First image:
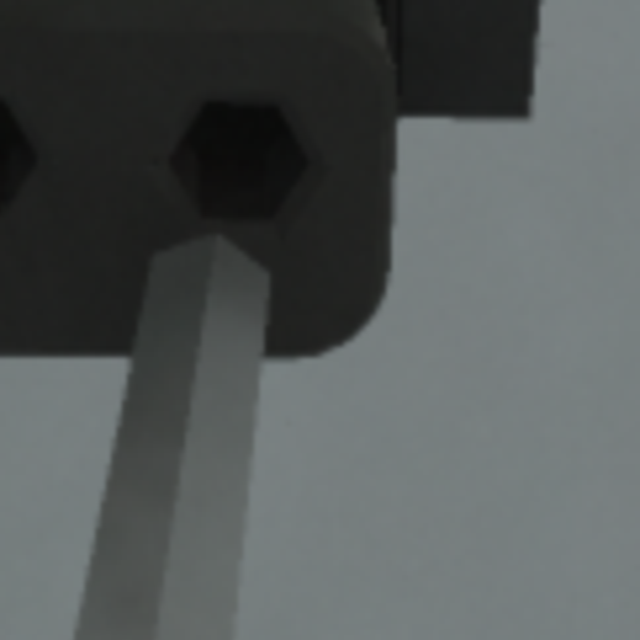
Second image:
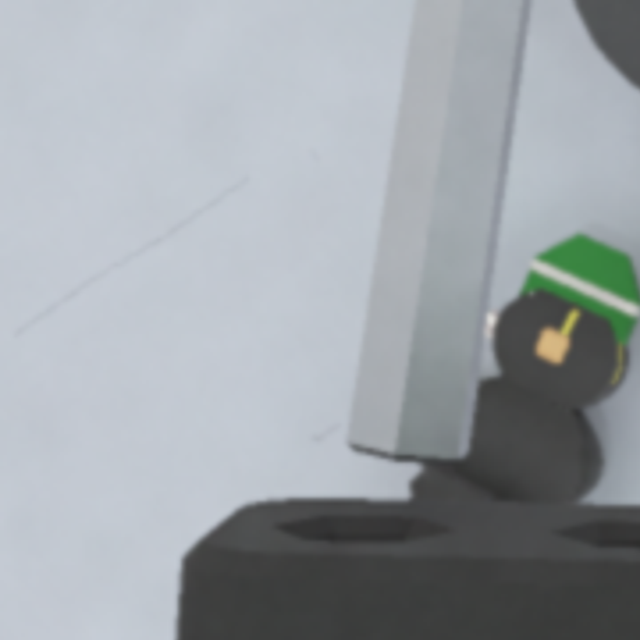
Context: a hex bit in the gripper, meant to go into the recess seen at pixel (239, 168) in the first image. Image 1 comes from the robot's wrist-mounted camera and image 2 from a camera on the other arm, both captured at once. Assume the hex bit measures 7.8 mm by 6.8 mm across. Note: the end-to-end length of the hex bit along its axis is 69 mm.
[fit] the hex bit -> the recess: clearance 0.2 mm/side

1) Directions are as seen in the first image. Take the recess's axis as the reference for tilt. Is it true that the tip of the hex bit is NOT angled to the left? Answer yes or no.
yes
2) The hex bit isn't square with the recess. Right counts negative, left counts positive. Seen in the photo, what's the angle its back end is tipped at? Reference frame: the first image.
5.9°
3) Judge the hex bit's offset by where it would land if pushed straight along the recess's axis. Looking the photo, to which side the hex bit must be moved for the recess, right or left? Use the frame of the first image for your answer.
Right
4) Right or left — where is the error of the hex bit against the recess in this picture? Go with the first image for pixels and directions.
Left
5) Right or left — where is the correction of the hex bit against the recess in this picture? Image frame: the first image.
Right
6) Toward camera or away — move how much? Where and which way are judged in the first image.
5.8 mm toward the camera.
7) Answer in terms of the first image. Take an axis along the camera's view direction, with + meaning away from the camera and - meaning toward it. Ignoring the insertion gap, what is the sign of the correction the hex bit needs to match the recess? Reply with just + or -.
-
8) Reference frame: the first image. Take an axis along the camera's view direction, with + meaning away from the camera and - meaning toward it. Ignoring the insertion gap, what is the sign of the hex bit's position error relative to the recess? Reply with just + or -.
+
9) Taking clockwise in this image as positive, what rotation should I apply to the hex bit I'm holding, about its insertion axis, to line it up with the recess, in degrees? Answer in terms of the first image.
+23.3°
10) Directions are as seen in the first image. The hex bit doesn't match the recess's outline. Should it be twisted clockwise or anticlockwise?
clockwise
